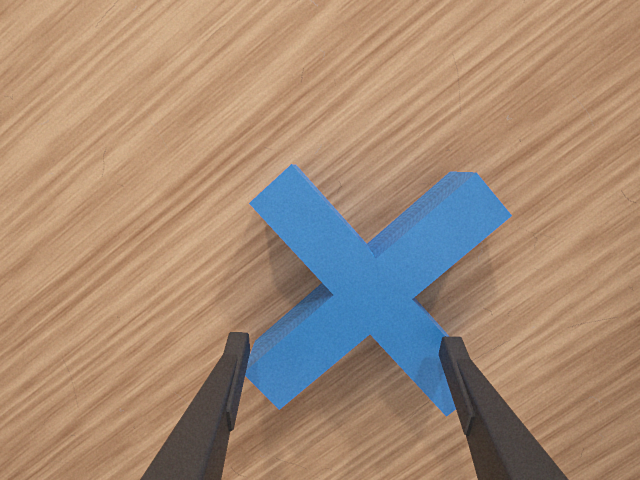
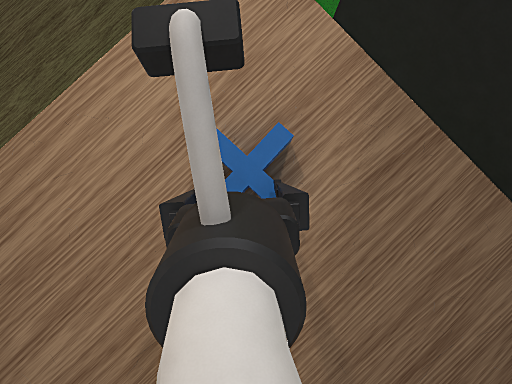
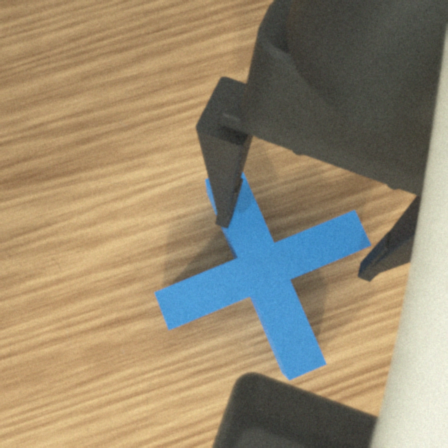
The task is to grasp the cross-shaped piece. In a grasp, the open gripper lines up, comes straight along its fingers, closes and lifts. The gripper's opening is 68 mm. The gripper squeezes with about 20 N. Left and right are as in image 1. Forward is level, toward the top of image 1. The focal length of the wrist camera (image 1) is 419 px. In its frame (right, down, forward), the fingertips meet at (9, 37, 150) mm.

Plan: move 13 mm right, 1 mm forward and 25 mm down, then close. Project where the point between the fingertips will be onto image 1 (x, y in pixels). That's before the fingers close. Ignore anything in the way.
(371, 315)

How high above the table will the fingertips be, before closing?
10 mm

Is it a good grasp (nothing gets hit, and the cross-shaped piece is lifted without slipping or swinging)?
No.

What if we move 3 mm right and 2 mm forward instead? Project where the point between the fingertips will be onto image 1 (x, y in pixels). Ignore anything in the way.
(353, 338)
